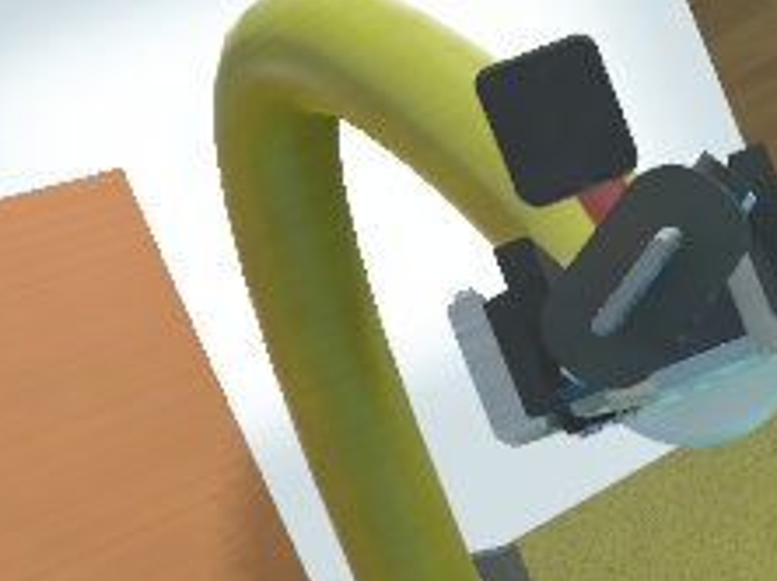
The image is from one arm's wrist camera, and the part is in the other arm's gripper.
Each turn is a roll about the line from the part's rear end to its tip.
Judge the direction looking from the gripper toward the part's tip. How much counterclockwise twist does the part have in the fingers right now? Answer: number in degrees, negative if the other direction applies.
-31.4
